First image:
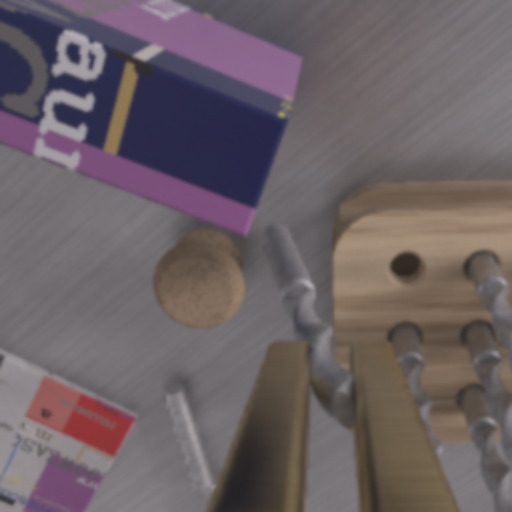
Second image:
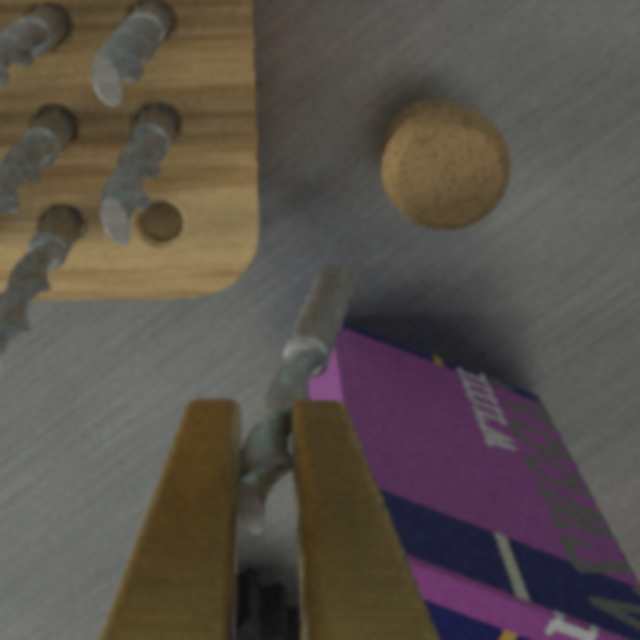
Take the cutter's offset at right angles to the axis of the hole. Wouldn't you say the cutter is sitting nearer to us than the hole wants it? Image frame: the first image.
Yes
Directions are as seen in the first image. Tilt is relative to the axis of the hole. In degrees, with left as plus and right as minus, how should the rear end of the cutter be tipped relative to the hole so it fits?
+11°
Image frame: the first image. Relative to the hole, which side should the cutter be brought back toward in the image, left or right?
Right
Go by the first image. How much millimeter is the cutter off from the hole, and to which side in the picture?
29.7 mm to the left
